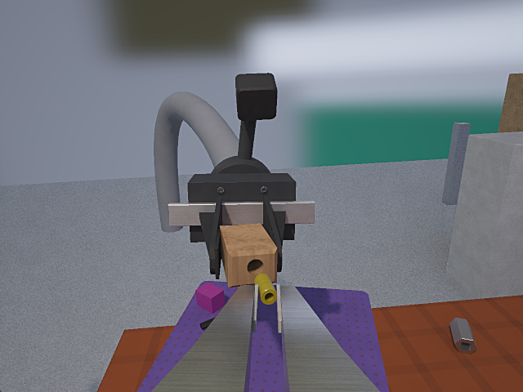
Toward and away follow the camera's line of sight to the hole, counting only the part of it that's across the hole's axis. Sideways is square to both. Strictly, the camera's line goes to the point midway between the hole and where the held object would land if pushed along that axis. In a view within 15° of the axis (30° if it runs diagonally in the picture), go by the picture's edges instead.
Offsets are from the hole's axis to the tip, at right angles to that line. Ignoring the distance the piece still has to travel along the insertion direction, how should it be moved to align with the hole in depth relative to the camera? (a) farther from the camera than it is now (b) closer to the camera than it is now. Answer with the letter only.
b
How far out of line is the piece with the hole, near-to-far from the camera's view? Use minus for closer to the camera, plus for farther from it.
+2.6 mm
